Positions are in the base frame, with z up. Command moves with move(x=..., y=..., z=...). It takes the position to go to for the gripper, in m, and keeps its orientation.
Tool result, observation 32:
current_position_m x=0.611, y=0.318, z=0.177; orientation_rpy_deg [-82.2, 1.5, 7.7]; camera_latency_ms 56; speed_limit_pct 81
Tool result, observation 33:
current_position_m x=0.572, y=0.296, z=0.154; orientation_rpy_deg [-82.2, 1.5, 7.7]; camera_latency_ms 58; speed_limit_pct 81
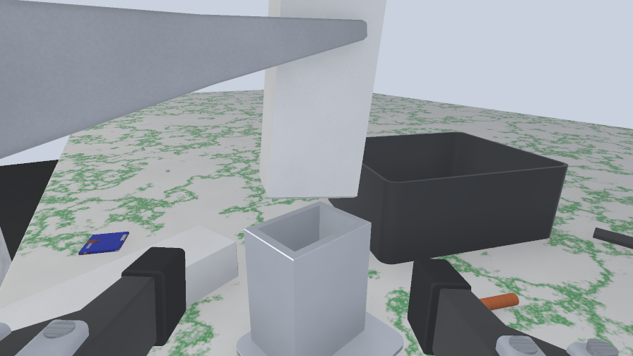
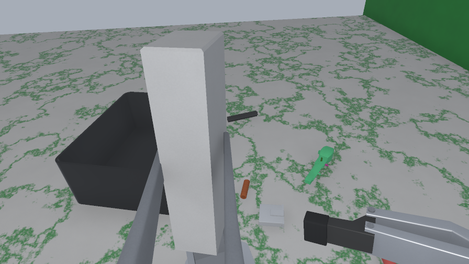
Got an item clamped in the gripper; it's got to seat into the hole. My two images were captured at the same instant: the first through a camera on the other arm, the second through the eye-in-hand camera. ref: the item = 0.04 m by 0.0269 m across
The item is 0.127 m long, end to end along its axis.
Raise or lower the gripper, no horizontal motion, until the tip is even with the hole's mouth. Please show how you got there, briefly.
Now at x=0.572, y=0.296, z=0.154
Move by x=0.000, y=0.000, z=-0.018
x: 0.572 + 0.000 = 0.572
y: 0.296 + 0.000 = 0.296
z: 0.154 - 0.018 = 0.136
Answer: move(x=0.572, y=0.296, z=0.136)
